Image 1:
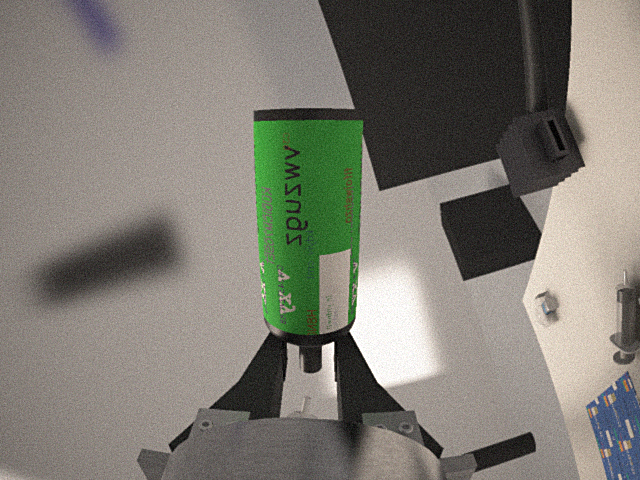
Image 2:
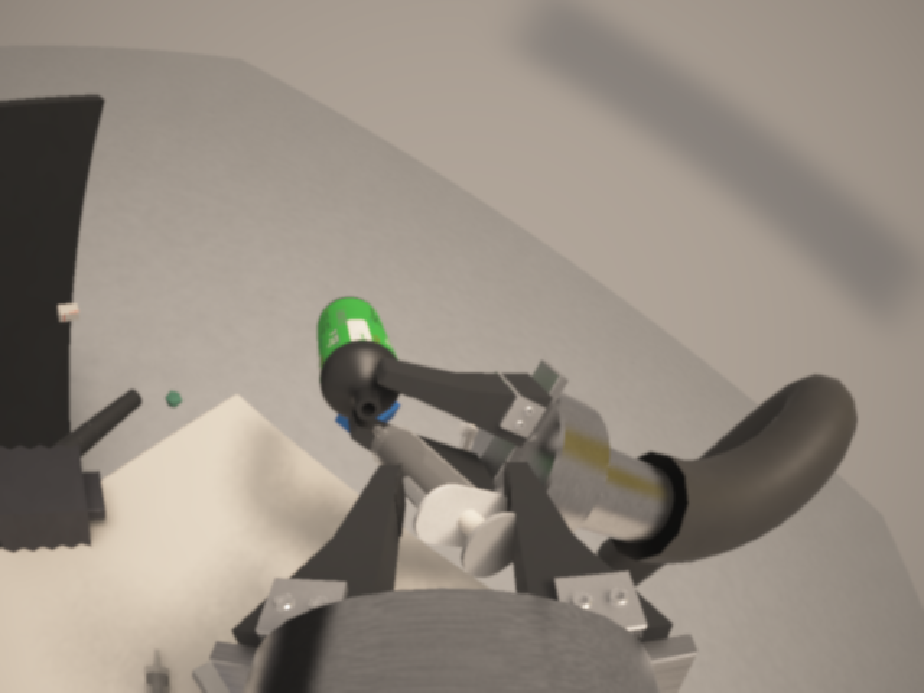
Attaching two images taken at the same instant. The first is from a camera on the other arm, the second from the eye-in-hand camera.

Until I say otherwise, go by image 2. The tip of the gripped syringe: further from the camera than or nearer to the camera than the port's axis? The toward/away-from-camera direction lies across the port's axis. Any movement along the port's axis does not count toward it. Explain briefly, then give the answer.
Image 2: tip at [377, 429], port at [368, 409]
Image 1: tip at [307, 397], port at [310, 366]
Let g be the gap along the axis, d the offset away from image 2's camera, and s the offset to the right in image 2
s ≈ 1.4 mm
In image 2 it looks 8.6 mm out along the axis: 0.46 g + 0.89 d - 0.01 s = 8.6
In image 1 it looks 17.0 mm out along the axis: 0.77 g + 0.42 d + 0.47 s = 17.0
Solving: g = 22.2 mm, d = -1.8 mm
Answer: nearer

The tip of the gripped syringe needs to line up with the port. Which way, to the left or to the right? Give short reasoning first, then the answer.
Tip at [377, 429], port at [368, 409]
Gap along the axis ≈ 21.9 mm
Pushed straight in, it lands at [370, 405]
Its miss has a component of 3.2 px to the right
Scale that way ≈ 2.3 px/mm
Offset = 3.2 / 2.3 = 1.4 mm
Answer: left

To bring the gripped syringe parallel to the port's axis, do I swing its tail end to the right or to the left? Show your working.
Tip at [377, 429]
50 mm back along its center line: [439, 492]
If it were straight, that would be at [399, 505]
The difference has a component of 43.0 px to the right
At about 3.16 px/mm, that's 43.0 / 3.16 = 13.6 mm
Its tail end leans asin(13.6 / 50) = 16° that way, so its tip points to the left
Answer: left

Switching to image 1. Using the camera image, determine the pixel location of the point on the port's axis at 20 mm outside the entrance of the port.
[311, 395]

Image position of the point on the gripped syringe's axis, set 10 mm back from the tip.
[304, 413]

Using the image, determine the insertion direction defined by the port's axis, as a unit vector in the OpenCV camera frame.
[0.00, -0.94, -0.33]

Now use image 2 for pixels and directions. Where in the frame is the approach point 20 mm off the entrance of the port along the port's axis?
[374, 431]

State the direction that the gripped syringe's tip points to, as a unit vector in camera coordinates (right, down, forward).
[-0.53, -0.27, 0.81]

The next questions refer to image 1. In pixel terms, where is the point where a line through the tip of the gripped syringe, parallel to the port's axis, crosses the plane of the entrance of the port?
[306, 366]
